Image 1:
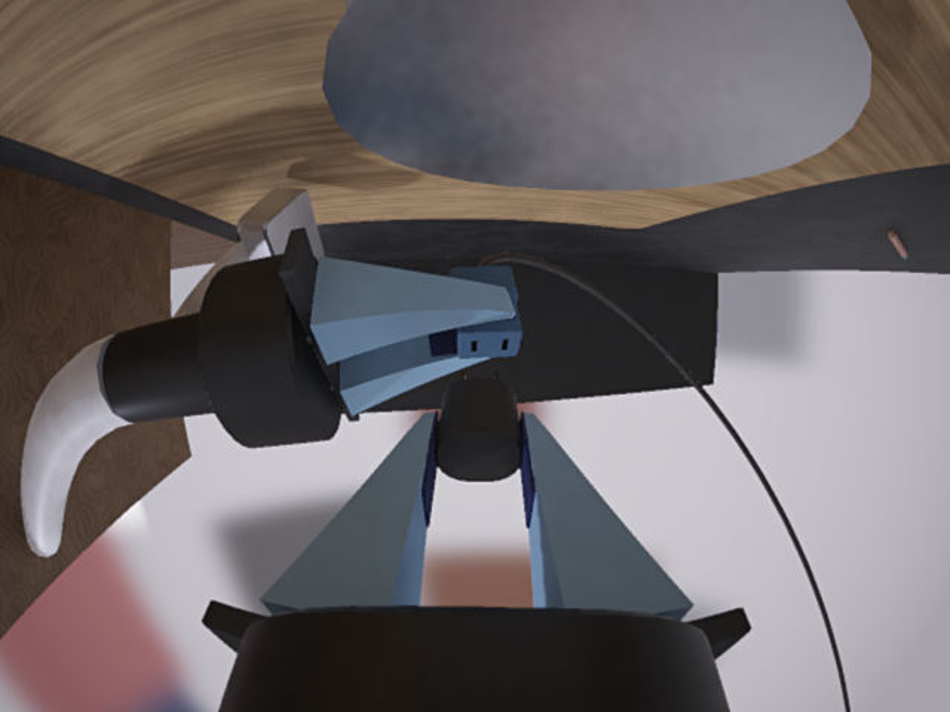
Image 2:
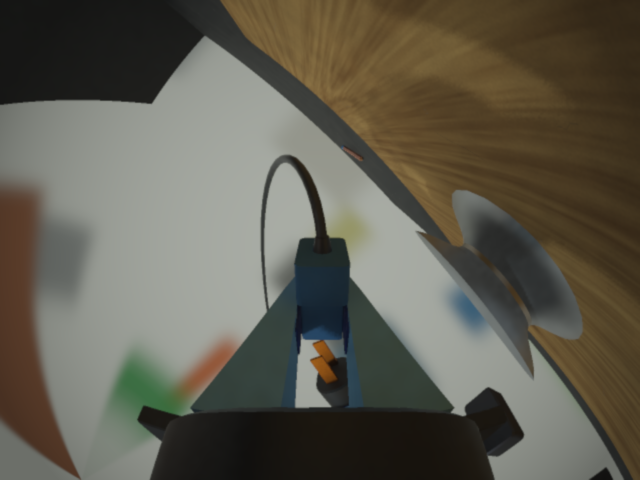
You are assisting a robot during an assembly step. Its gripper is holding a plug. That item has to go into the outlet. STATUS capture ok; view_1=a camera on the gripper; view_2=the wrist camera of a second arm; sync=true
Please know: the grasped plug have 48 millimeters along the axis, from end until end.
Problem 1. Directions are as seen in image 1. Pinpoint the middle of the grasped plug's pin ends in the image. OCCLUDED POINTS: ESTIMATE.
[479, 377]

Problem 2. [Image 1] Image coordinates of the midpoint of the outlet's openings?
[489, 345]

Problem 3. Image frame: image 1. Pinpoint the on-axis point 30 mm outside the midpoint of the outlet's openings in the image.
[499, 410]

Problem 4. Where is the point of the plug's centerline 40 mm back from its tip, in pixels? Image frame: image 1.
[479, 441]

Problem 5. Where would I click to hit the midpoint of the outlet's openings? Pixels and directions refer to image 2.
[322, 322]

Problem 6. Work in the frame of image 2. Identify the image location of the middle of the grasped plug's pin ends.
[316, 349]

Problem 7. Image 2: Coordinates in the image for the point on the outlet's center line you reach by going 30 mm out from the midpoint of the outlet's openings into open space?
[322, 363]

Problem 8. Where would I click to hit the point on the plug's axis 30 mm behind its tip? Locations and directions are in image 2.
[342, 386]

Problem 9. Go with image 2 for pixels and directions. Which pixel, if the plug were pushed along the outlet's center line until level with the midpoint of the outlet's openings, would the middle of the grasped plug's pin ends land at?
[316, 329]

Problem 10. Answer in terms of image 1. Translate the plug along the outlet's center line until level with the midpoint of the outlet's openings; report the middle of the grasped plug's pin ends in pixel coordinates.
[476, 350]

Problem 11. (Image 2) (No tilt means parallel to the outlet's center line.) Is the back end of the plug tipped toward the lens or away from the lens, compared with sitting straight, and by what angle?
Toward the lens, 8.9°

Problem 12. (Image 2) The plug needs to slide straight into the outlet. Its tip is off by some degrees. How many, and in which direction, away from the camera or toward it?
8.9 degrees, away from the camera.

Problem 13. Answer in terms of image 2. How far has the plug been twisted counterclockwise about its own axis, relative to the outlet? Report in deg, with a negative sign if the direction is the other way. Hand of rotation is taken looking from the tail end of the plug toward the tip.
1.2

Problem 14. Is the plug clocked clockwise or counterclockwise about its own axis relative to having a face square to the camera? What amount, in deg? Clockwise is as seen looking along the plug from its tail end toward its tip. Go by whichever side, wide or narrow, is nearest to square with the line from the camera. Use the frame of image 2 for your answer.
counterclockwise, 24.1°

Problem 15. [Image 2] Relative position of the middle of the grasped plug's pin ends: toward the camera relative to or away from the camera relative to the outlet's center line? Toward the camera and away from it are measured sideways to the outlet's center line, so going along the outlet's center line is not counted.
toward

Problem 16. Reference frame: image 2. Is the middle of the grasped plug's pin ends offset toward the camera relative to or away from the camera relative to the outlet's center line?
toward

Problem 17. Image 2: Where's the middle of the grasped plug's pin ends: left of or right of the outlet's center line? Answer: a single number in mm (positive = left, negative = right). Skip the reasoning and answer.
2.9

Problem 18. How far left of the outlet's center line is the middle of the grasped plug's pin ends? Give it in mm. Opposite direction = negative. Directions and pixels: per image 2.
2.9

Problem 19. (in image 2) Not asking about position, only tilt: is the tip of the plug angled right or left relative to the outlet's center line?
left

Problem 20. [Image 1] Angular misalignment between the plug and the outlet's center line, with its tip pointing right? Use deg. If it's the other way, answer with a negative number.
3.4

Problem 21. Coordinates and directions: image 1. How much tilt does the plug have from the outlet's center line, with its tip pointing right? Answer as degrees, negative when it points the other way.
3.4
